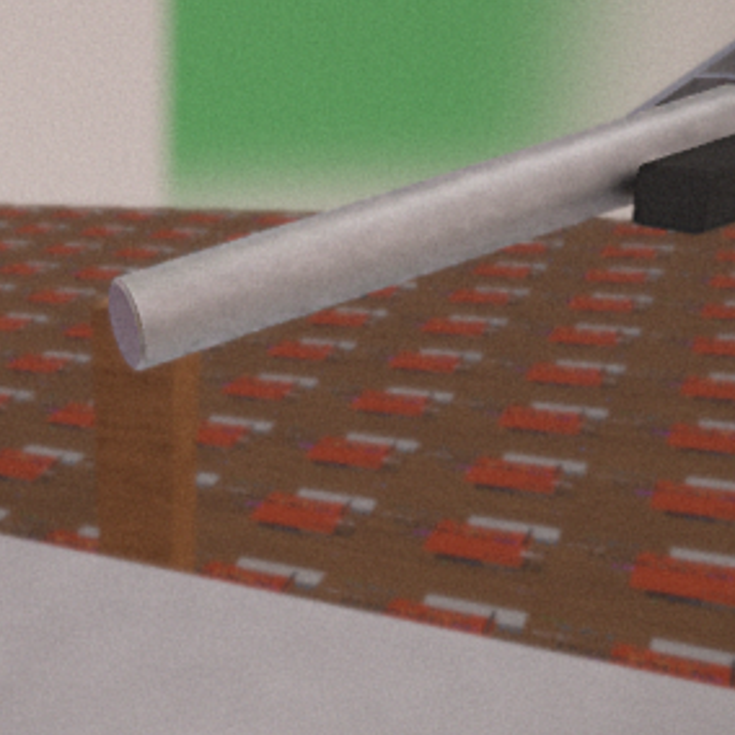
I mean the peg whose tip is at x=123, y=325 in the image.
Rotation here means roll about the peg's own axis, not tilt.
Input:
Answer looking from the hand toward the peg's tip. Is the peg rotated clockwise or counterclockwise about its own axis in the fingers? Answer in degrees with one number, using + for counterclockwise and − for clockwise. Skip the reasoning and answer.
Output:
-18
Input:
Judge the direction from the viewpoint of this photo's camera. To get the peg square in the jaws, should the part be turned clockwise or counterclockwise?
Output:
clockwise
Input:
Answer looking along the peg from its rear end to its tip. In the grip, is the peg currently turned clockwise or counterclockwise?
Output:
clockwise
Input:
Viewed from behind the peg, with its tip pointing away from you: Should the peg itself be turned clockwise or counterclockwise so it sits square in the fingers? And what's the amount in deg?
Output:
counterclockwise, 18°
